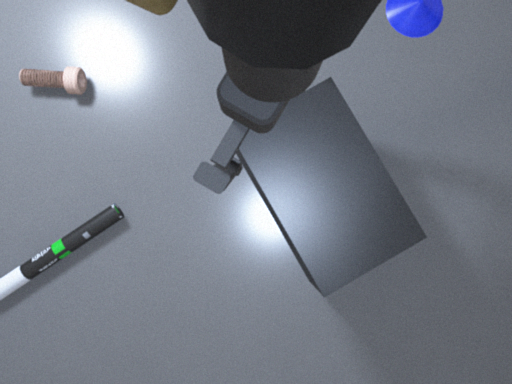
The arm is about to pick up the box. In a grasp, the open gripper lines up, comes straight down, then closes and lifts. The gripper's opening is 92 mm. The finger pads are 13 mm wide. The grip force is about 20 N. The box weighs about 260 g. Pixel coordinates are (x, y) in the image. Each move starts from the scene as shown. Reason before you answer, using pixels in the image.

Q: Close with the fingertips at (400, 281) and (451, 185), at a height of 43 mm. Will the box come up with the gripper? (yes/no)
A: Way in: clear.
Between the pads: nothing. They close 6 mm to the side of it.
Answer: no

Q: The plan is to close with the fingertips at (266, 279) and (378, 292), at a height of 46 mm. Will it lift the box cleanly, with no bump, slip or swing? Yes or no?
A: Way in: clear.
The fingers overlap it by 37 mm from their tips.
They only catch its edge, so the first finger pushes it aside.
Answer: No
